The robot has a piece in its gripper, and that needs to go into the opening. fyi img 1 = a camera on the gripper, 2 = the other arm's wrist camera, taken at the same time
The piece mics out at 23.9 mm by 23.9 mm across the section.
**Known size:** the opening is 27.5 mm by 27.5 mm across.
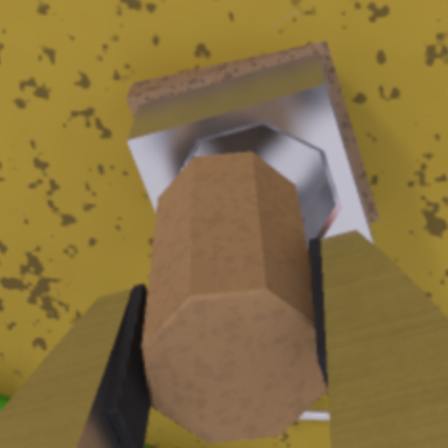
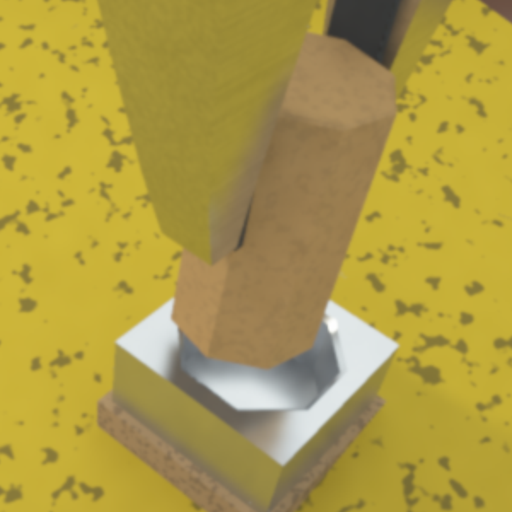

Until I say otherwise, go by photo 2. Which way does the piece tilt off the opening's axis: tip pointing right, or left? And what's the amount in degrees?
left, 1°

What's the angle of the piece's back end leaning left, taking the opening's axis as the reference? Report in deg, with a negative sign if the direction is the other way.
-1

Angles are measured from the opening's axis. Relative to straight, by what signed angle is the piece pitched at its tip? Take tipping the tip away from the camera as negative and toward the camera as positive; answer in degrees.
+3°

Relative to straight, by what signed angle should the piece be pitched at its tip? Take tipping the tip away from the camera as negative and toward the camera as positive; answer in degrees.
-3°

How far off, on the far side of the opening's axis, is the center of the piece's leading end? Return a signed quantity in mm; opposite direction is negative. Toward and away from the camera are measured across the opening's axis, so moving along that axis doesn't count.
-2

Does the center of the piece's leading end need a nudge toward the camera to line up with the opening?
no

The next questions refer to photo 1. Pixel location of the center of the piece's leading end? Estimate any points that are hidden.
(229, 215)

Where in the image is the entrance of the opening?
(255, 201)

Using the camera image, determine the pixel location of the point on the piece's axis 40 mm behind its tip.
(235, 350)

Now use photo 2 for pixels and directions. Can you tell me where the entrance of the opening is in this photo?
(261, 343)

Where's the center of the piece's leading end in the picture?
(243, 315)

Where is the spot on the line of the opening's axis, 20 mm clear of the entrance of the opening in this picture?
(283, 261)

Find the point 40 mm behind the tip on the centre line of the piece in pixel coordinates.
(300, 103)

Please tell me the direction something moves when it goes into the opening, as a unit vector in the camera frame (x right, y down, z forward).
[-0.14, 0.63, 0.76]

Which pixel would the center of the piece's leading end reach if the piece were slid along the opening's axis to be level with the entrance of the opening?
(236, 346)

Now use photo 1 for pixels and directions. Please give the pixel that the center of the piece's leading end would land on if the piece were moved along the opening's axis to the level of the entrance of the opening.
(231, 193)
